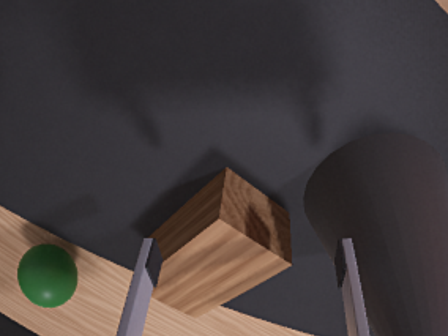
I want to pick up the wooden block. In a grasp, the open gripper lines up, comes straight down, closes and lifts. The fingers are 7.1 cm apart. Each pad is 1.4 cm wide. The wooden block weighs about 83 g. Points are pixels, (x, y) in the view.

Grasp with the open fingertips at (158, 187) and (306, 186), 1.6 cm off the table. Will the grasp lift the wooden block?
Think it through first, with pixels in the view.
Way in: clear.
The fingers overlap it by 2.0 cm from their tips.
They meet a corner or a slope.
That's too steep for friction to hold.
Answer: No.
